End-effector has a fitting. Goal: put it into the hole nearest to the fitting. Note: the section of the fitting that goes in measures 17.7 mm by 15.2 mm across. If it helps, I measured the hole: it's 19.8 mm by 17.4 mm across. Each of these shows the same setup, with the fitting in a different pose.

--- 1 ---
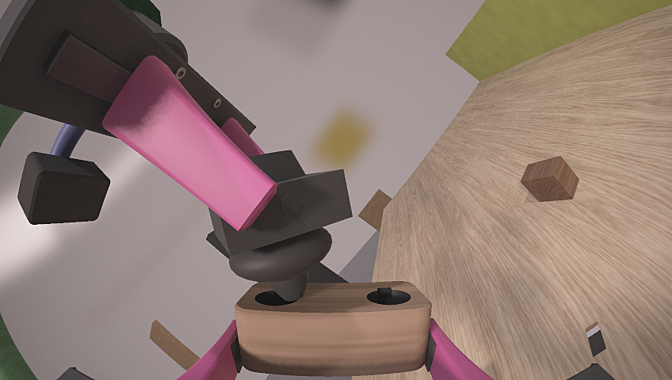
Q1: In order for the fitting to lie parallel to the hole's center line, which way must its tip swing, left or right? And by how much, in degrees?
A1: left, 12°
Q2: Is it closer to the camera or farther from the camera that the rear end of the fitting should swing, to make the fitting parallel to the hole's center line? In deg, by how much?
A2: farther, 6°
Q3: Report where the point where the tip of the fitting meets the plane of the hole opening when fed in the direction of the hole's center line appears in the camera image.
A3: (293, 298)

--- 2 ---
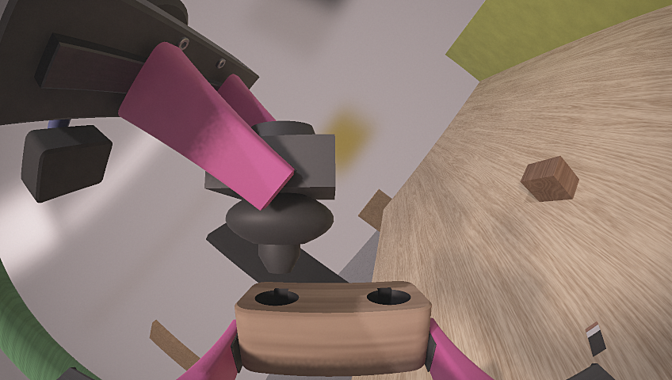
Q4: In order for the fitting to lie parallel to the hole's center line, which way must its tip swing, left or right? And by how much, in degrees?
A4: right, 1°
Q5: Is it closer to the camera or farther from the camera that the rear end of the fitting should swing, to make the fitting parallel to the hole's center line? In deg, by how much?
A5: closer, 6°
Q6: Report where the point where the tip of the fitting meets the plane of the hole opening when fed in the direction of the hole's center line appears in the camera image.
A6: (281, 302)

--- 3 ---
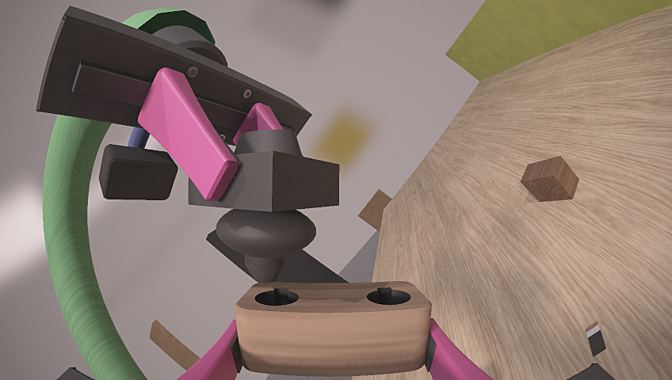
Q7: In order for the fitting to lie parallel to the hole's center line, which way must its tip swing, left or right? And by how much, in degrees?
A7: right, 1°
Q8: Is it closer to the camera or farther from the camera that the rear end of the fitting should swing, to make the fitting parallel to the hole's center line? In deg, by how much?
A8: farther, 2°
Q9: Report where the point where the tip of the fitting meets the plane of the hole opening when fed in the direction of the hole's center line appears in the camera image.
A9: (267, 299)
